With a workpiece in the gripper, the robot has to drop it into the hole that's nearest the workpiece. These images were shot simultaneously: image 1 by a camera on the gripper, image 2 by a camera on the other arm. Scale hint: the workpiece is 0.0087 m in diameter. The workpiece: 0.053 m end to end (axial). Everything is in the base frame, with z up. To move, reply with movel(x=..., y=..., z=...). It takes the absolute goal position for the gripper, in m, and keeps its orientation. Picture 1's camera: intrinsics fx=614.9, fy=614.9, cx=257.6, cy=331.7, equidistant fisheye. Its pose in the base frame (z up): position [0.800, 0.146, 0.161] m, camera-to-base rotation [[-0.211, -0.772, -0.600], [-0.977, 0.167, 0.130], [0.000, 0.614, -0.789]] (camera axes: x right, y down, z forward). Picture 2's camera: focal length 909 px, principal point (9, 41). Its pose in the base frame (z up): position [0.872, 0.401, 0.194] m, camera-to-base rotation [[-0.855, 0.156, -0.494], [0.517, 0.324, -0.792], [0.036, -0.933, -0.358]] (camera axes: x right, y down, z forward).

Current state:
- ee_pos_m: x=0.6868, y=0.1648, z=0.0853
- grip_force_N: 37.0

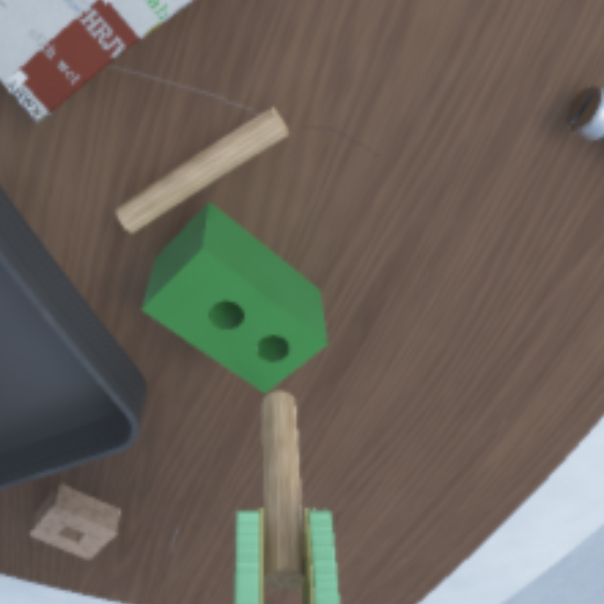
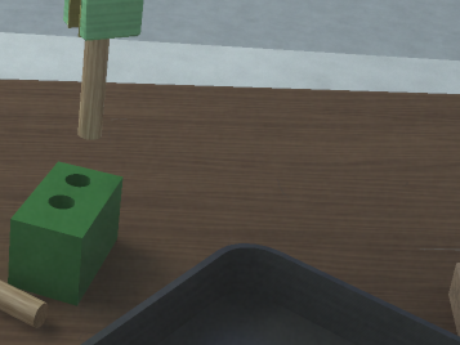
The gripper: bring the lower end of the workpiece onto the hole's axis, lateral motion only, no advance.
movel(x=0.6910, y=0.1653, z=0.0853)
